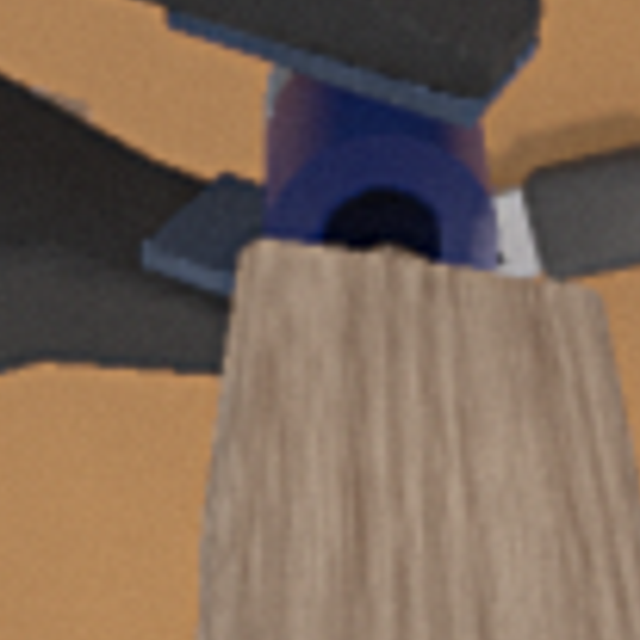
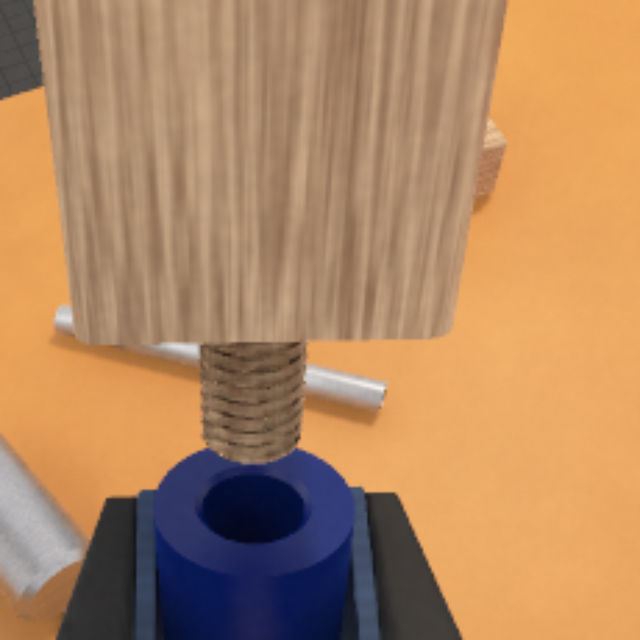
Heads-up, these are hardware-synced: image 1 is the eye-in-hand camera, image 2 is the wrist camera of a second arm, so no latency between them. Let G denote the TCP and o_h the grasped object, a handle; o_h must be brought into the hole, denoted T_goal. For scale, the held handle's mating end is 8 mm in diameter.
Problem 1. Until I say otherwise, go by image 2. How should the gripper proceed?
It's lined up and straight, so guide it straight in.
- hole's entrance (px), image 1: (381, 249)
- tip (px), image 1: (384, 298)
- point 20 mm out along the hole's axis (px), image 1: (392, 404)
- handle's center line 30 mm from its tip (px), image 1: (403, 565)
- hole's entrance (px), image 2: (253, 502)
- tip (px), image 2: (251, 434)
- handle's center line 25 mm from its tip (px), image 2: (257, 105)
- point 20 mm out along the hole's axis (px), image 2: (256, 287)
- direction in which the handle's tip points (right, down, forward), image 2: [0.03, 0.78, 0.62]
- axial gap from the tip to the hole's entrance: 7 mm
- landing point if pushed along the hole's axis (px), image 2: (250, 502)
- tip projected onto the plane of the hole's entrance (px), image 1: (381, 247)
